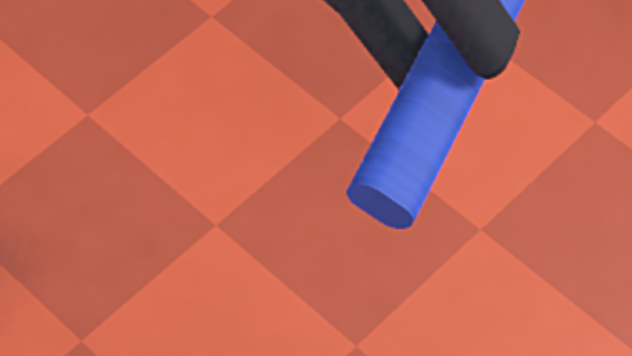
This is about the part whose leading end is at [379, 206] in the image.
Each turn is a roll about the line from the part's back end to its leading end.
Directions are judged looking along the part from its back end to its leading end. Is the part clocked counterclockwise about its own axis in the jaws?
no
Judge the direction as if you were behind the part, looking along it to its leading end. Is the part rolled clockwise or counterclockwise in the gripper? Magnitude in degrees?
clockwise, 24°
